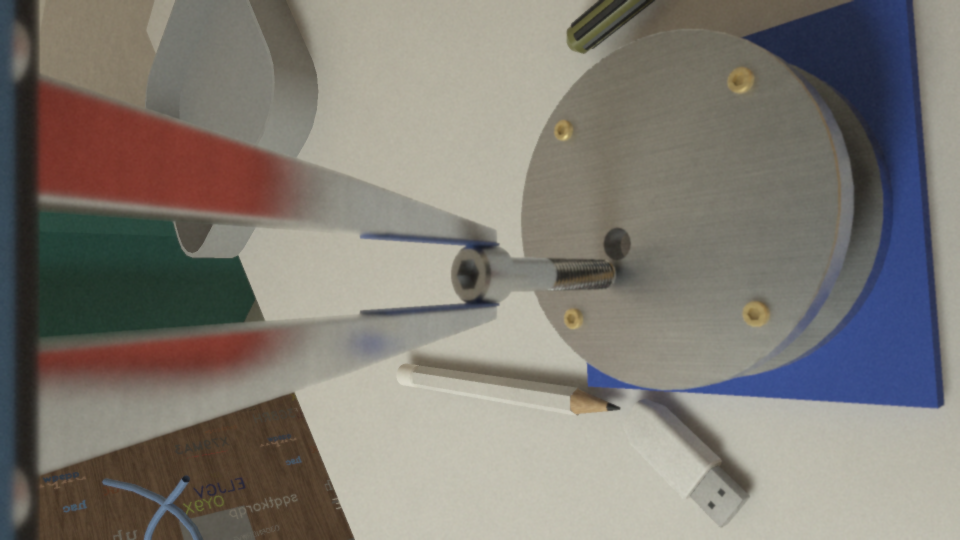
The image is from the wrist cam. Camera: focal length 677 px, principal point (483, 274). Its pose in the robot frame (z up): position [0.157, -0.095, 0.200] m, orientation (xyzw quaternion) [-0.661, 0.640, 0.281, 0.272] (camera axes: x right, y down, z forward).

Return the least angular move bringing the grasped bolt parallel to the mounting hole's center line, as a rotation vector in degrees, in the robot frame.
[0, 0, 0]
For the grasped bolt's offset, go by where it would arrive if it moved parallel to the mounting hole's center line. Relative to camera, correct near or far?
Near
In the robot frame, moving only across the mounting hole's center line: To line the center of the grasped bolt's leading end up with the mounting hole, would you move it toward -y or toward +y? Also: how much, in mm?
-y, 2 mm
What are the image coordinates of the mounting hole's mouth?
(616, 243)
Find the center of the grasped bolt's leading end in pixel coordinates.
(603, 274)
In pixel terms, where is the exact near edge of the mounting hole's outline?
(630, 244)
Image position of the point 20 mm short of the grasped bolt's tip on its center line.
(553, 274)
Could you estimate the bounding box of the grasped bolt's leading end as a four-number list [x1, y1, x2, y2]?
[591, 259, 616, 289]
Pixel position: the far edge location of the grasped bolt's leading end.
(591, 273)
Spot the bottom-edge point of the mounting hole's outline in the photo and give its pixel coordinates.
(616, 260)
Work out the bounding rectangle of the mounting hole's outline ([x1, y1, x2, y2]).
[603, 227, 630, 260]
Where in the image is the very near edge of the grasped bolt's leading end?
(616, 275)
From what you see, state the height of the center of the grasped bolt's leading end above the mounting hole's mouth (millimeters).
3 mm
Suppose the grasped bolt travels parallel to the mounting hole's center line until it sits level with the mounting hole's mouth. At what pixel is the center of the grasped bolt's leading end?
(610, 274)
